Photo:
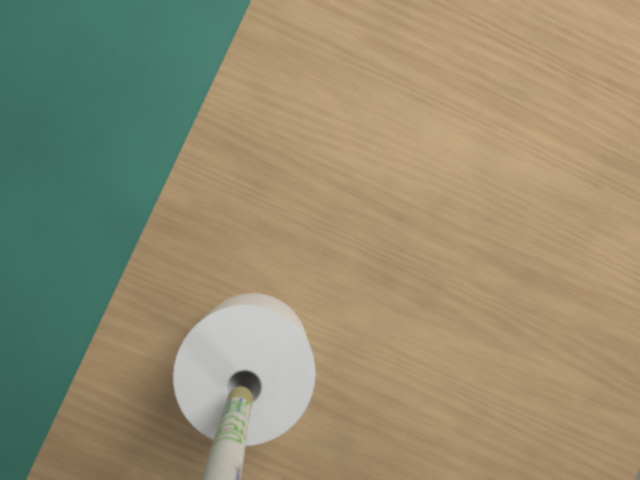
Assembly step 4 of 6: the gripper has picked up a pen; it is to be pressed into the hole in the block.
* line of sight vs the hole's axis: 17°
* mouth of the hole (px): (243, 387)
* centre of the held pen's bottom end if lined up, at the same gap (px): (242, 393)
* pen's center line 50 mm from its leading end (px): (224, 464)
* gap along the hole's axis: 6.9 mm
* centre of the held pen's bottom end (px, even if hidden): (240, 398)
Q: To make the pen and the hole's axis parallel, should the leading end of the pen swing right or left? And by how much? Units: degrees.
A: 0°
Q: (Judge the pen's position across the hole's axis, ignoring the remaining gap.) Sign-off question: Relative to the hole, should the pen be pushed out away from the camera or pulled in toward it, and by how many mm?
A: In toward the camera, 1.8 mm
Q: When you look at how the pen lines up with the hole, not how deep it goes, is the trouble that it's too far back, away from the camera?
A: Yes
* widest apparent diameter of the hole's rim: 35 px
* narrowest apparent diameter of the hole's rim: 33 px
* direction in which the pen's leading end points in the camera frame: [-0.10, 0.02, 1.00]
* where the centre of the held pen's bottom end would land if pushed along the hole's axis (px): (241, 392)
